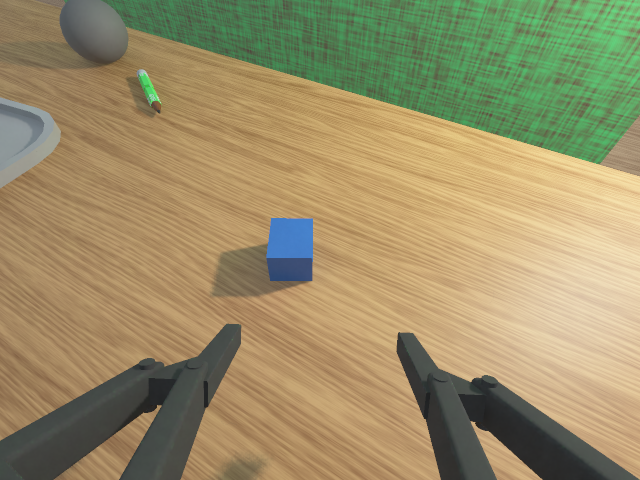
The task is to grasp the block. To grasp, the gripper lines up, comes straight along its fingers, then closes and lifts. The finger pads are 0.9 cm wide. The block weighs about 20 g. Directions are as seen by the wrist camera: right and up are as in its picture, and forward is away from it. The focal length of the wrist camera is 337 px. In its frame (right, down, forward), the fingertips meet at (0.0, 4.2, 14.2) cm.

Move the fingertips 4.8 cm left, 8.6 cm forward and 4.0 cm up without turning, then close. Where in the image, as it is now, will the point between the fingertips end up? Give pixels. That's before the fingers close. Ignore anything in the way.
(247, 242)

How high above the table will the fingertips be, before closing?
0.8 cm

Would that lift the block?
No.
